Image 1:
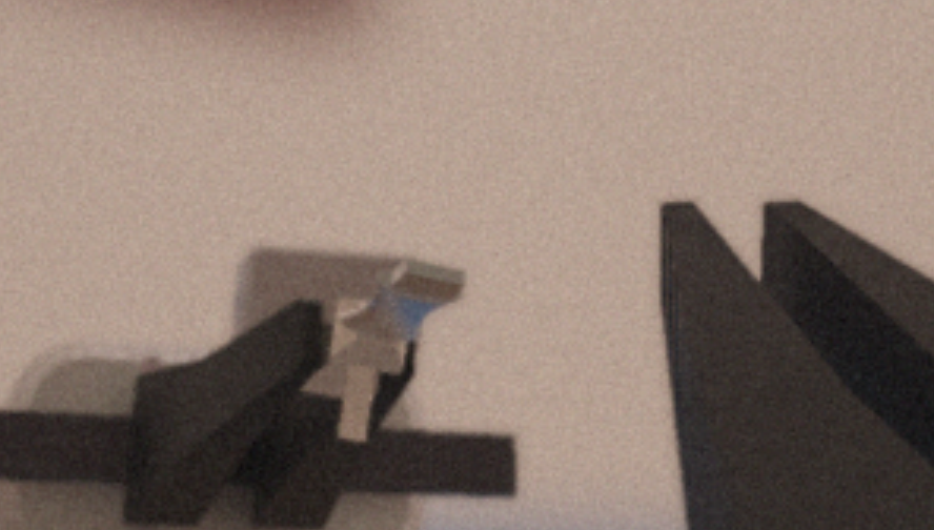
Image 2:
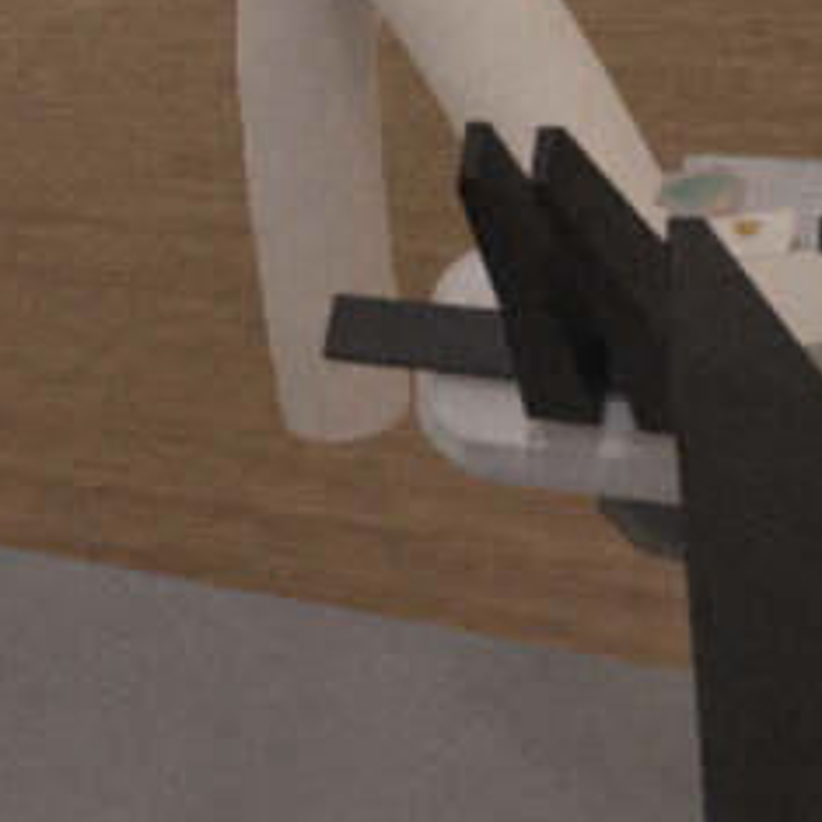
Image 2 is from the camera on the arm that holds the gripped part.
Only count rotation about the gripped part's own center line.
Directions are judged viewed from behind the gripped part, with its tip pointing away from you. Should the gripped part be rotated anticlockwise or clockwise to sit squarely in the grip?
clockwise
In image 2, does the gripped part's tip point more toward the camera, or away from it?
away
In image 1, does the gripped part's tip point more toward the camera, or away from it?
toward
